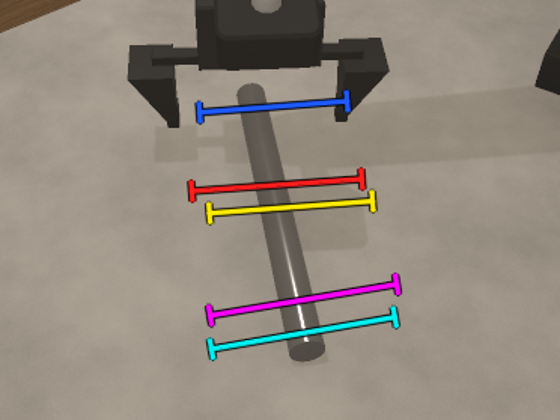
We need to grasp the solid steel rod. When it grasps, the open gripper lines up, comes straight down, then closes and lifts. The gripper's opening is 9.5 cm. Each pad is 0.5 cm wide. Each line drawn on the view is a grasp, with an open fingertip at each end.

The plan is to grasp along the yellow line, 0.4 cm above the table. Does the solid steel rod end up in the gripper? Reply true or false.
true
